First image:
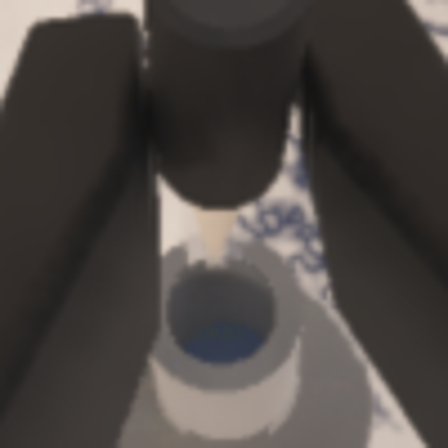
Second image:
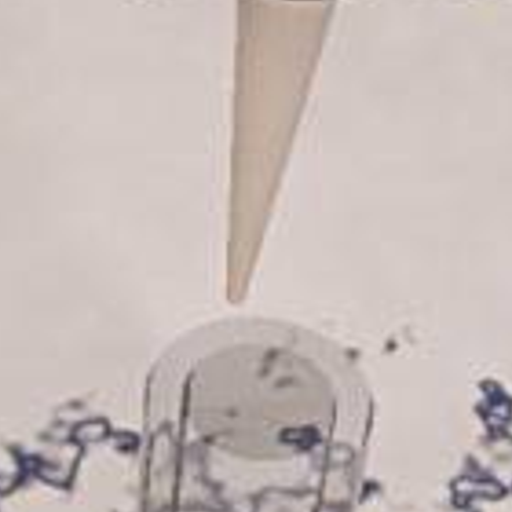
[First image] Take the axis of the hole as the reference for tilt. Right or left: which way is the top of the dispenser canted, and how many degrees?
Right, 2.1 degrees
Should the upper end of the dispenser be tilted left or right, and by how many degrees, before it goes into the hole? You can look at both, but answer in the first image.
Left, 2.1 degrees
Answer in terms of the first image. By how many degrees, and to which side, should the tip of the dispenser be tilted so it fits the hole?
2.1° to the right
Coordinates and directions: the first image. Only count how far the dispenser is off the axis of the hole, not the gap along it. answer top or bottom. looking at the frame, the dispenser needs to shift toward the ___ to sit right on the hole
bottom
